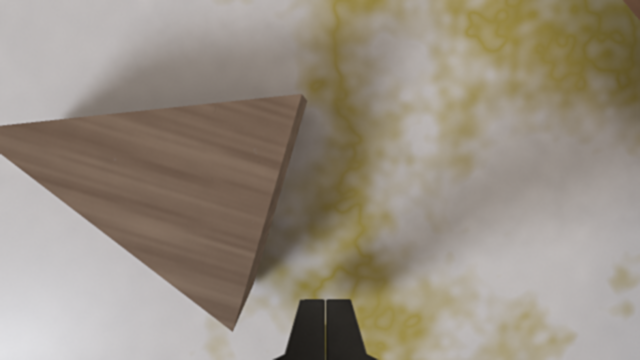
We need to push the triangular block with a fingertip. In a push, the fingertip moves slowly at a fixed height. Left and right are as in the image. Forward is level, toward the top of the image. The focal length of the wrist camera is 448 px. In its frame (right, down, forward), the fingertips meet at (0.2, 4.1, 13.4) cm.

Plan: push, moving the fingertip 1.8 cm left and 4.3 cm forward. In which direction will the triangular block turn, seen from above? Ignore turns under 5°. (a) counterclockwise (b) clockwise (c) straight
a

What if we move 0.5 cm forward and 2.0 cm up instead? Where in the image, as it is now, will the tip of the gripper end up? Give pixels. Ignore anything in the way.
(325, 329)
